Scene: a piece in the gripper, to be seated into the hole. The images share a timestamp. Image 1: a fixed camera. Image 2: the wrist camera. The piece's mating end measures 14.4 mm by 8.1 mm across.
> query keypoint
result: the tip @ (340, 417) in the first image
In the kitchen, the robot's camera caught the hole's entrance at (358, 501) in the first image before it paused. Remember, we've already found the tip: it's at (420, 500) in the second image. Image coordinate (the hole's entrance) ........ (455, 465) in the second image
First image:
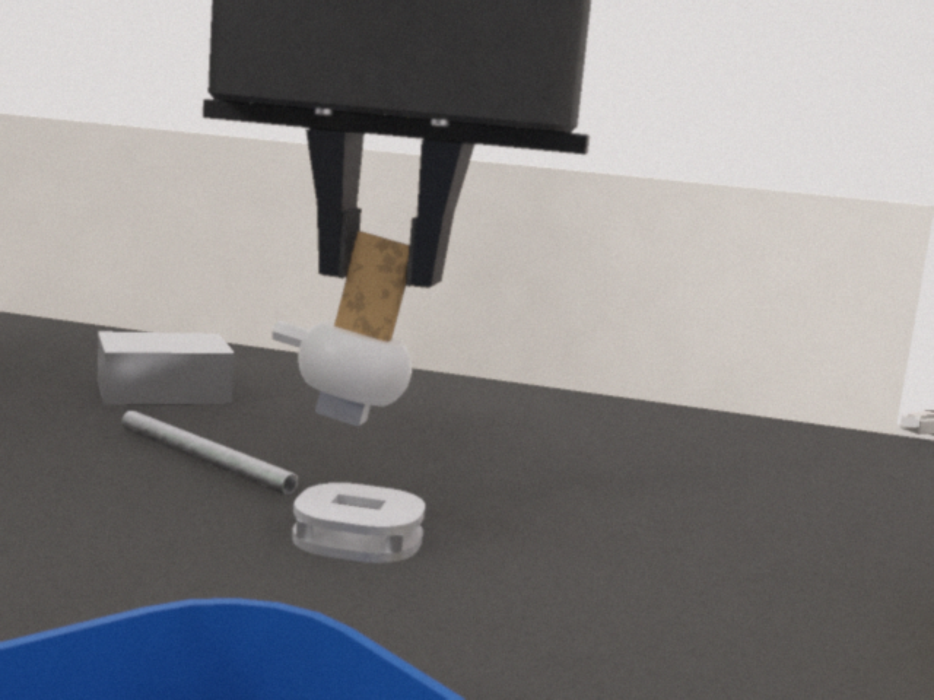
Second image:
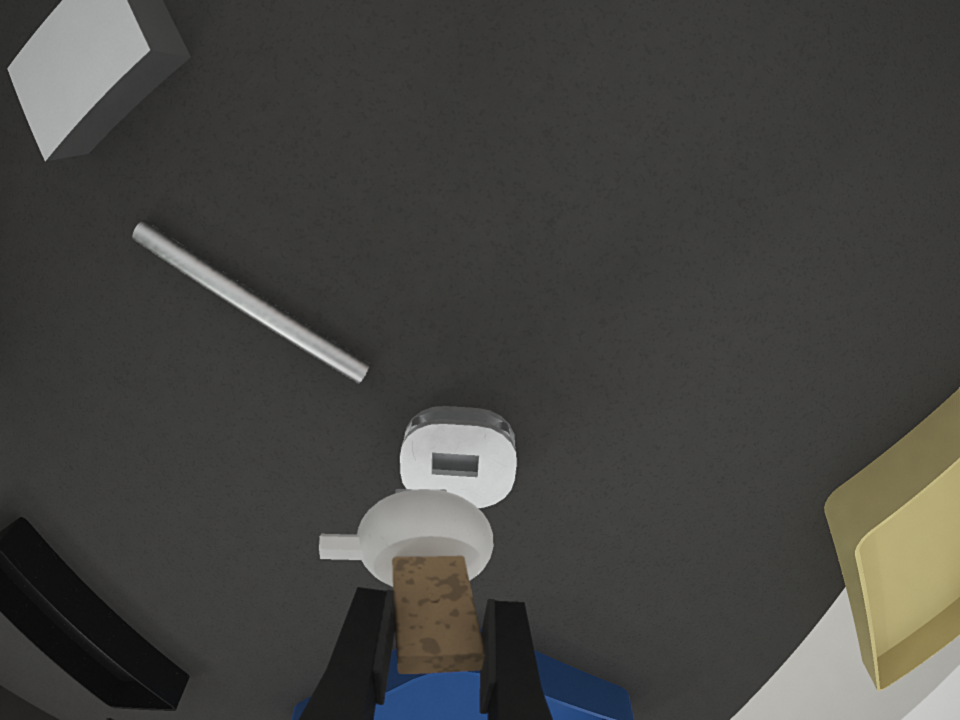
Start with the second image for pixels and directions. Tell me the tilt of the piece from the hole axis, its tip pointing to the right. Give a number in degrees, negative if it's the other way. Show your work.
Tip at (420, 500)
50 mm back along its center line: (437, 639)
If it were straight, that would be at (398, 647)
The difference has a component of 38.7 px to the right
At about 4.76 px/mm, that's 38.7 / 4.76 = 8.1 mm
Its rear end leans asin(8.1 / 50) = 9° that way, so its tip points to the left
Final answer: -9
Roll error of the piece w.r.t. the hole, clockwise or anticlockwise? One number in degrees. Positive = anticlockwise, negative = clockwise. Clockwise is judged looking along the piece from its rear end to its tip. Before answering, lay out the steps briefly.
Across its tip, its midline runs from (396, 499) to (444, 499)
Matched to the hole, that would run from (396, 500) to (444, 499)
So it's rolled about 2° clockwise
Final answer: -2
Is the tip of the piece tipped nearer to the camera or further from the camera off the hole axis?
Further
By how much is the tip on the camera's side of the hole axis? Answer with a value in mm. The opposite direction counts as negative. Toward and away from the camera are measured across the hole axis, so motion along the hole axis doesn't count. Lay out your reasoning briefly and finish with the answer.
The second image: tip at (420, 500), hole at (455, 465)
The first image: tip at (340, 417), hole at (358, 501)
Let g be the gap along the axis, d the offset away from the second image's camera, and s the offset to the right in the second image
s ≈ -9.2 mm
In the second image it looks 10.9 mm out along the axis: 0.6 g + 0.8 d + 0.04 s = 10.9
In the first image it looks 25.2 mm out along the axis: 0.94 g - 0.32 d - 0.1 s = 25.2
Solving: g = 24.4 mm, d = -4.2 mm
Final answer: +4.2
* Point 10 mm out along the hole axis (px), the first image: (361, 470)
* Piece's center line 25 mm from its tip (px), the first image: (360, 340)
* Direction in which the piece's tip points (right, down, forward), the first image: [-0.27, 0.95, 0.15]
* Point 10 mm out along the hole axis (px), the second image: (453, 484)
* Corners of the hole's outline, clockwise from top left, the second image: (431, 452), (479, 455), (477, 477), (431, 474)
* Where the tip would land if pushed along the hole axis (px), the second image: (428, 451)
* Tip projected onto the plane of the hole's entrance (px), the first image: (335, 492)
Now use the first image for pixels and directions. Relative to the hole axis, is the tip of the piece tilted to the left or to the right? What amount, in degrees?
10 degrees left
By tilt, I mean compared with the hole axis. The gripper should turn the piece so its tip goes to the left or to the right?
So the tip goes to the right.
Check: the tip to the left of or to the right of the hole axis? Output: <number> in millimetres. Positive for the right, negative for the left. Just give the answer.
-7.4
